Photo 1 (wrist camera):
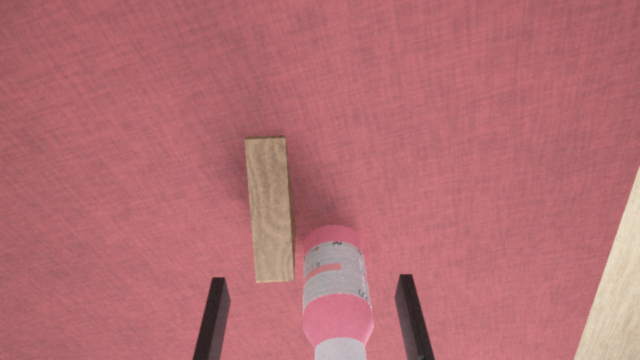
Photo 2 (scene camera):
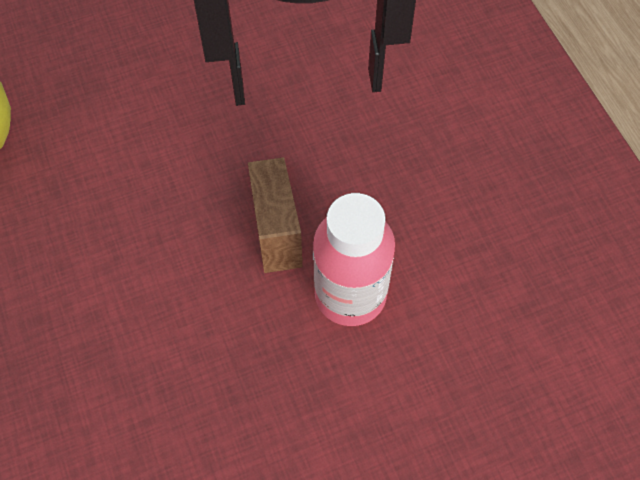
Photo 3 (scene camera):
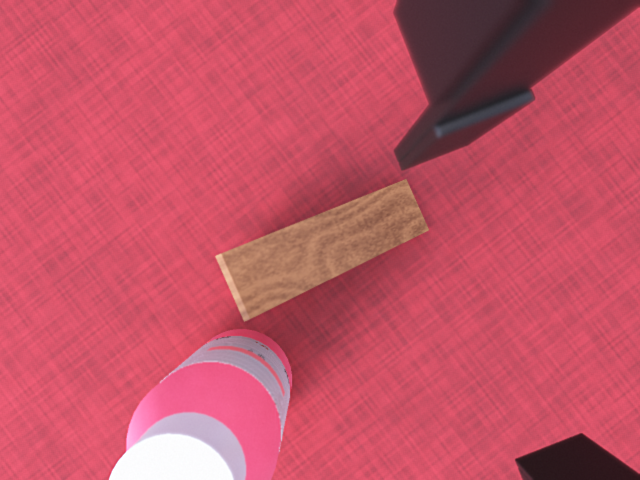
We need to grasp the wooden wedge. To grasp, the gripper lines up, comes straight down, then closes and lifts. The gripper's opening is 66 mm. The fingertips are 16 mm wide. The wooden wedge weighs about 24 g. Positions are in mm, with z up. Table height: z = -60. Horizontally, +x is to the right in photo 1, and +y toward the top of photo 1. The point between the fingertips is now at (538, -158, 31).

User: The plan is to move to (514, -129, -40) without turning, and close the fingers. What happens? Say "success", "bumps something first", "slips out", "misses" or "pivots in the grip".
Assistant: misses

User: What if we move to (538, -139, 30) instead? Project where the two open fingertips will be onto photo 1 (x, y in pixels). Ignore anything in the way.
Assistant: (220, 253) and (402, 251)

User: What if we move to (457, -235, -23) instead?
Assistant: (131, 290) and (236, 288)
